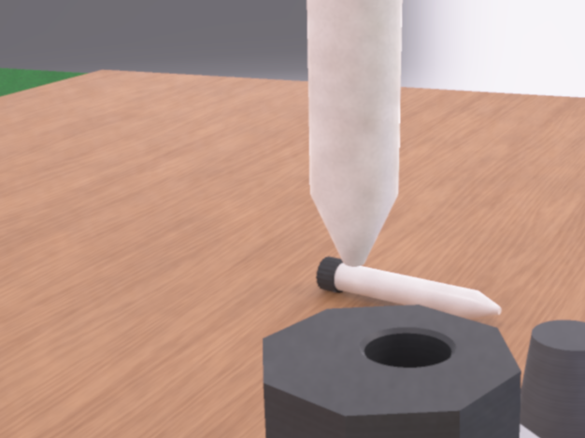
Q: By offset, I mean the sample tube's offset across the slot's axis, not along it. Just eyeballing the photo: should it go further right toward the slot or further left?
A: It should go further right.
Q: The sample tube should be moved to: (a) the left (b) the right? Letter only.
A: b
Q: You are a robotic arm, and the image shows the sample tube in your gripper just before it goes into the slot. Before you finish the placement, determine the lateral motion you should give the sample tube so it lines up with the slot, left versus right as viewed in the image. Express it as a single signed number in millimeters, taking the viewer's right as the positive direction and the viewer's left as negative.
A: +11 mm
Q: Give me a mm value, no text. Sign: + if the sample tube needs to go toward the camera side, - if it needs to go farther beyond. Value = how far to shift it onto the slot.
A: -12
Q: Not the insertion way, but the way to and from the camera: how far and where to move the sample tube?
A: 12 mm farther from the camera
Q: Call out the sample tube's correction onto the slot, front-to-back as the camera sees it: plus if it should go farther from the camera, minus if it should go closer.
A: +12 mm
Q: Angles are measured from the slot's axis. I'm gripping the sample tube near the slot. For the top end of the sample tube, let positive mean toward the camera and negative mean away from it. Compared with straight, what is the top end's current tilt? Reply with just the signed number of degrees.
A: 7
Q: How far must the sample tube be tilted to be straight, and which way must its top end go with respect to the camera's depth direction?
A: 7 degrees, top end away from the camera
